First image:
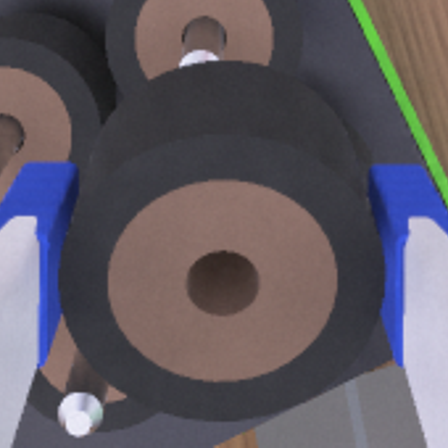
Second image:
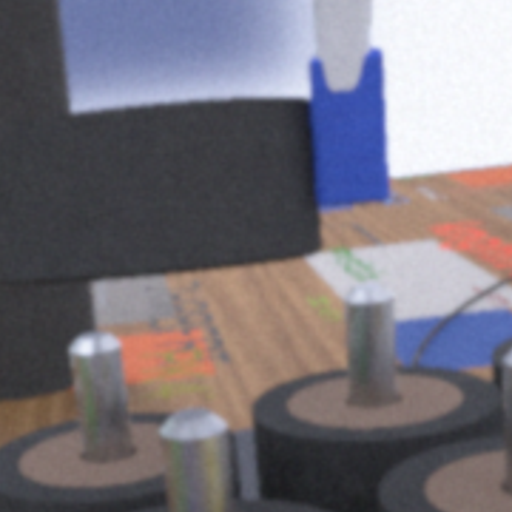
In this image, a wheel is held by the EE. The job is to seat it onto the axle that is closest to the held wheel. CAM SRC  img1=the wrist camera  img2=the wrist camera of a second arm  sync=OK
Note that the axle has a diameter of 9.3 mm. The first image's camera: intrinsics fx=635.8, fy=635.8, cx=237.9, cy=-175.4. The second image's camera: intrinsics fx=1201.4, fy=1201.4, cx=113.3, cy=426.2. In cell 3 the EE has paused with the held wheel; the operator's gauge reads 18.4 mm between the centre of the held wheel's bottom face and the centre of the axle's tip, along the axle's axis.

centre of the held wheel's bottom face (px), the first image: (223, 182)
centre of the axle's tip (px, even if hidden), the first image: (200, 76)
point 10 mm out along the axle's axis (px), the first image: (197, 97)
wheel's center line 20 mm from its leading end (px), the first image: (222, 280)
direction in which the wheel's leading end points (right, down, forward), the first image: [-0.02, -0.16, 0.99]
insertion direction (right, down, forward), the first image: [-0.02, -0.01, 1.00]
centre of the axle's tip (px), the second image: (191, 414)
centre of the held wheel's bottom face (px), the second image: (154, 268)
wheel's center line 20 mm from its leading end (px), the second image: (141, 123)
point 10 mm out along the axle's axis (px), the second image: (184, 343)
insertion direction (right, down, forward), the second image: [0.12, 0.94, 0.31]
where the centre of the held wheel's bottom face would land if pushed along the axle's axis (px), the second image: (167, 391)
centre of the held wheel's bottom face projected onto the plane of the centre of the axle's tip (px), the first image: (224, 131)
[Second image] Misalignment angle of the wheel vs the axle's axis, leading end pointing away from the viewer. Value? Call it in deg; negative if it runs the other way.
-8
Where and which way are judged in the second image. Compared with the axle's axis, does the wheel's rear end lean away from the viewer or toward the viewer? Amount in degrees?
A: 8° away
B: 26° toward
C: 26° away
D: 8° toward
A
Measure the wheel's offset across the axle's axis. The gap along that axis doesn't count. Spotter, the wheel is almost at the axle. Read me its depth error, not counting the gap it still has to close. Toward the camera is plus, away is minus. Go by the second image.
-12.0 mm
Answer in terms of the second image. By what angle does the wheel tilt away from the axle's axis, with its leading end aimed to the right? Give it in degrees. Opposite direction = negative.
-1
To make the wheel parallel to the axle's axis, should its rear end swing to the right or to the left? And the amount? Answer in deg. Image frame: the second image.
left, 1°
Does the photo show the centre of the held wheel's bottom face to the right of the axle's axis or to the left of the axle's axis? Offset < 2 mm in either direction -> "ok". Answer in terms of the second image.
left
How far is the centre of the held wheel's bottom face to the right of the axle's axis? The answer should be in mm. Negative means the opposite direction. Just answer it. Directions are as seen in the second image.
-3.1
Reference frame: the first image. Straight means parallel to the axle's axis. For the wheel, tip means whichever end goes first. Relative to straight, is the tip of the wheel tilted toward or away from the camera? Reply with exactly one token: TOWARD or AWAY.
TOWARD
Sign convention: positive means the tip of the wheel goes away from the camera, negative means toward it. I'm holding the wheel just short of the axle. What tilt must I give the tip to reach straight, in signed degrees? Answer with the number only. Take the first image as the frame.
8
